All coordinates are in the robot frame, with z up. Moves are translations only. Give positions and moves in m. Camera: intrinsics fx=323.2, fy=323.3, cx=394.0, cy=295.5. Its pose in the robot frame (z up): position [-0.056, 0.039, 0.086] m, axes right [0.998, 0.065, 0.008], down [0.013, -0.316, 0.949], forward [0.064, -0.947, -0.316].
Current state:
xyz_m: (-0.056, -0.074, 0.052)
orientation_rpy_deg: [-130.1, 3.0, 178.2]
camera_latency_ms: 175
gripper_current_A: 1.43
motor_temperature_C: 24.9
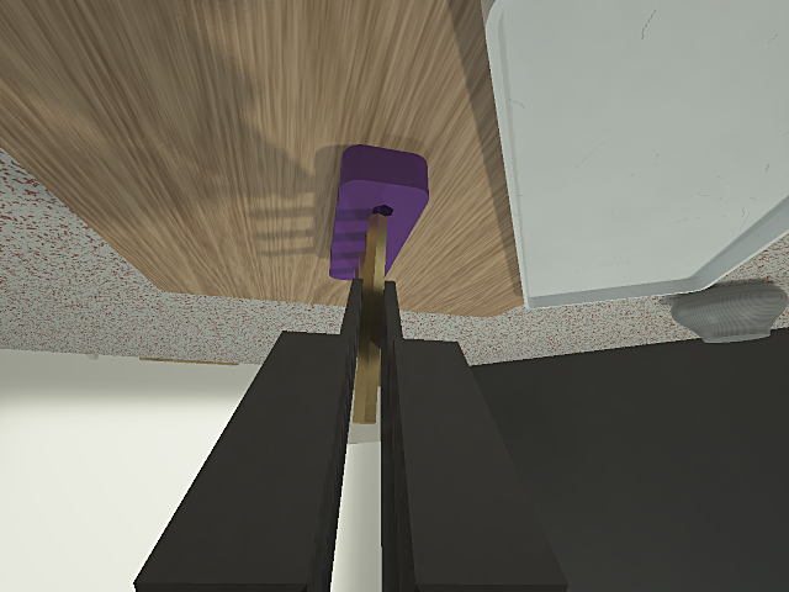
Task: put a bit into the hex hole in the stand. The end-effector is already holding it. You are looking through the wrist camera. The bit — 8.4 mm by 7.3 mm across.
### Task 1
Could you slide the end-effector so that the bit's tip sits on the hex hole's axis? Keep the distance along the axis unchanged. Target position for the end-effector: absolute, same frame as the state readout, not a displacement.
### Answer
(-0.054, -0.072, 0.052)
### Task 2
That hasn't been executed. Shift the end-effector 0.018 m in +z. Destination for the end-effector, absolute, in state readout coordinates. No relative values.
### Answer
(-0.056, -0.074, 0.070)
